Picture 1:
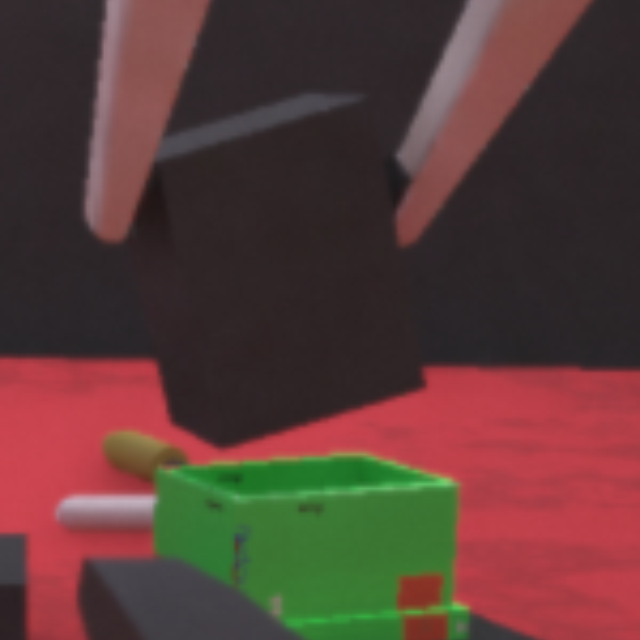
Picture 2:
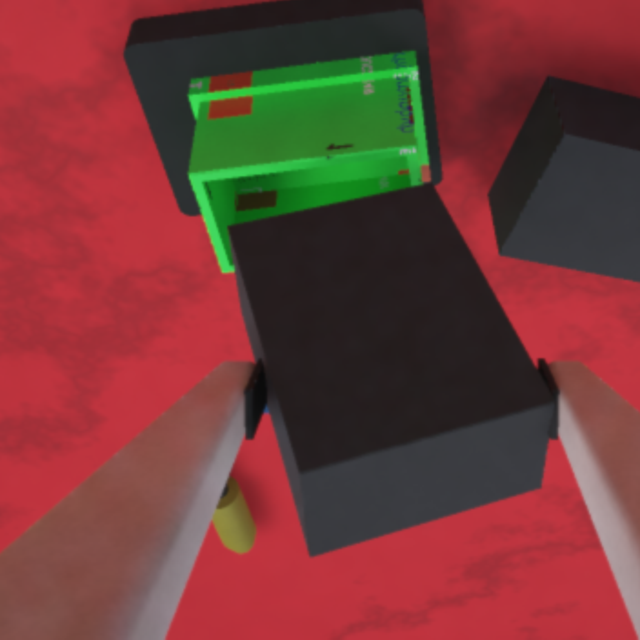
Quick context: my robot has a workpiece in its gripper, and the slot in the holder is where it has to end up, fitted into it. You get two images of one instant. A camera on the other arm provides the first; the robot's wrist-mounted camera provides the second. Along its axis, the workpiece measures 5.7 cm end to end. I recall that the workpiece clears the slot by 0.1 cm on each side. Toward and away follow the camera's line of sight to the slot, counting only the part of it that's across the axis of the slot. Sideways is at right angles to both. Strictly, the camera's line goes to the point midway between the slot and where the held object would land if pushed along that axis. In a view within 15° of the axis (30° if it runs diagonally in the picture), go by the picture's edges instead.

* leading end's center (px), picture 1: (293, 408)
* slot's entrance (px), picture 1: (302, 474)
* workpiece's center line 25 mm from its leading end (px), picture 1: (268, 286)
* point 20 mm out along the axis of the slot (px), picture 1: (306, 375)
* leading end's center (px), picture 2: (334, 247)
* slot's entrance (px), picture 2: (314, 213)
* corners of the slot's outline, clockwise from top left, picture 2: (201, 181), (407, 155), (419, 243), (229, 266)
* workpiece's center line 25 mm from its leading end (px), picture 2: (371, 337)
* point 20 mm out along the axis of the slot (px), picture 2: (313, 282)
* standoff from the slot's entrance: 14.3 mm
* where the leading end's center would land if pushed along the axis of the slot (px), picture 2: (334, 198)
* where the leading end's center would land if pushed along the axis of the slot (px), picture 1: (290, 479)
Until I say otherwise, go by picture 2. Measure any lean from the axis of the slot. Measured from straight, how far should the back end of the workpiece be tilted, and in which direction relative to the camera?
3°, away from the camera
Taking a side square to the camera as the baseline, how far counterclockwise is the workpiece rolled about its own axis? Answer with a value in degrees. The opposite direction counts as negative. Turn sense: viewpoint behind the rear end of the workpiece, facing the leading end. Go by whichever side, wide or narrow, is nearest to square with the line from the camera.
-13
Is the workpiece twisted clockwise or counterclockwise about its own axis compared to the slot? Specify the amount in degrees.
6 degrees clockwise
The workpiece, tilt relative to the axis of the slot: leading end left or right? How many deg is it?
15 degrees left
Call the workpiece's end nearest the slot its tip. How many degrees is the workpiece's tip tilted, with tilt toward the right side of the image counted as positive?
-15°
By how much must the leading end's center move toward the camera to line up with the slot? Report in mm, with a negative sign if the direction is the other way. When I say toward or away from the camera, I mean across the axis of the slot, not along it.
-4.2
